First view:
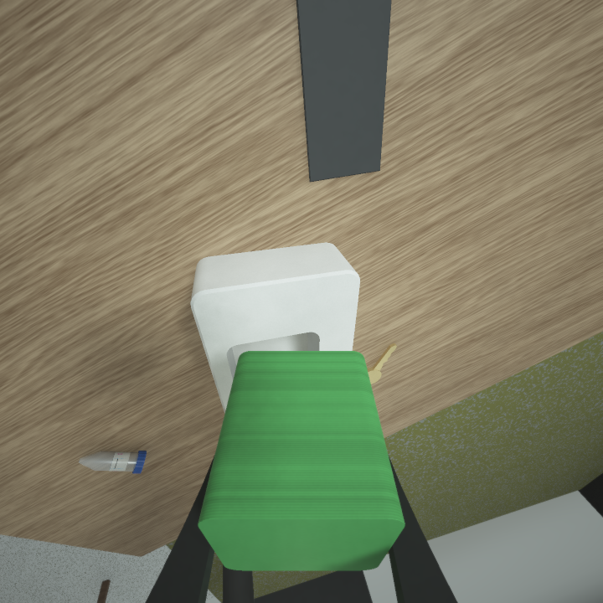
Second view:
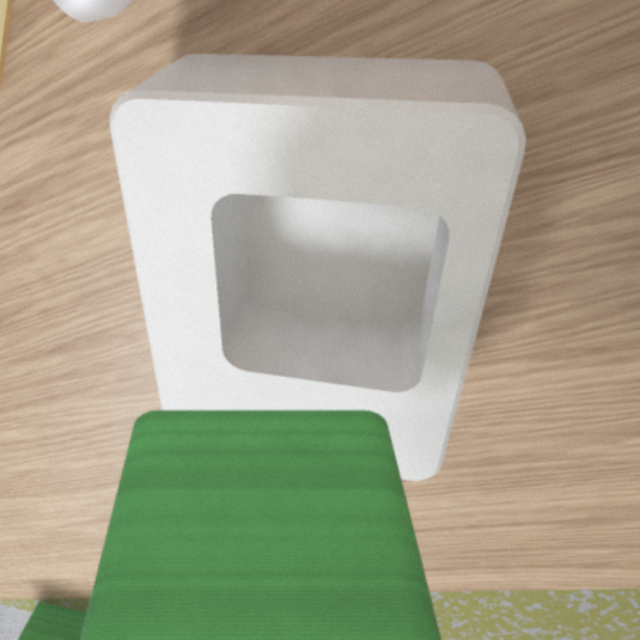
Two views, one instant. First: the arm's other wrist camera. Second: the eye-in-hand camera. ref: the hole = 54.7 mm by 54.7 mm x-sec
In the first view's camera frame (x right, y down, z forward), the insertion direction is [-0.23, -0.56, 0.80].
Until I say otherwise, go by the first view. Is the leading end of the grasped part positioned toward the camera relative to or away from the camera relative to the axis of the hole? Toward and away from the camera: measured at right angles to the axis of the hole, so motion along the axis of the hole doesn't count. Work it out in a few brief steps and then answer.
The first view: leading end at [301, 390], hole at [277, 370]
The second view: leading end at [260, 491], hole at [321, 301]
Let g be the gap along the axis, d the offset away from the first view's camera, and s the offset to the right in the first view
s ≈ 9.9 mm
In the first view it looks 11.4 mm out along the axis: 0.76 g + 0.65 d - 0.02 s = 11.4
In the second view it looks 45.5 mm out along the axis: 0.58 g - 0.79 d + 0.21 s = 45.5
Solving: g = 38.3 mm, d = -26.9 mm
So: toward
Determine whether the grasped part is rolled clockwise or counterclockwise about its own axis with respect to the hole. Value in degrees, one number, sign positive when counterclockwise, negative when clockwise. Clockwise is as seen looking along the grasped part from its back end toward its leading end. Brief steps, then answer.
Across its leading end, its midline runs from [244, 390] to [358, 390]
Matched to the hole, that would run from [244, 391] to [358, 390]
So it's rolled about 1° clockwise
So: -1
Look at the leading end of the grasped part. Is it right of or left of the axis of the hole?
right
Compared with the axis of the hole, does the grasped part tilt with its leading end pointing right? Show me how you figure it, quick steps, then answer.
Leading end at [301, 390]
50 mm back along its center line: [301, 525]
If it were straight, that would be at [337, 519]
The difference has a component of 36.7 px left
At about 3.19 px/mm, that's 36.7 / 3.19 = 11.5 mm
Its back end leans asin(11.5 / 50) = 13° that way, so its leading end points right
So: yes
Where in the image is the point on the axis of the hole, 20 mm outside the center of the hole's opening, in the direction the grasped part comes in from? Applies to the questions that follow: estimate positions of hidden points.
[282, 397]
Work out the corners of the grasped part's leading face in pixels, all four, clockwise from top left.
[236, 350], [366, 350], [352, 422], [250, 422]
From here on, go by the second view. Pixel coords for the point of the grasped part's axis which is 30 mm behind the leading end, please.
[260, 627]
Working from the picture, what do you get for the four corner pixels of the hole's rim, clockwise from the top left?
[208, 191], [455, 210], [417, 395], [223, 368]
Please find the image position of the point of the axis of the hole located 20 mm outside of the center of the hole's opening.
[308, 352]
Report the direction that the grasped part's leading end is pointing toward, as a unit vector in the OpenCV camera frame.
[0.00, -0.59, 0.81]
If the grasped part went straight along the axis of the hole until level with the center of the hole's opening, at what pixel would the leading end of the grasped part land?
[292, 378]
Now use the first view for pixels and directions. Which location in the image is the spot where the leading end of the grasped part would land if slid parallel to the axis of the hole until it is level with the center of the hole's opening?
[286, 335]
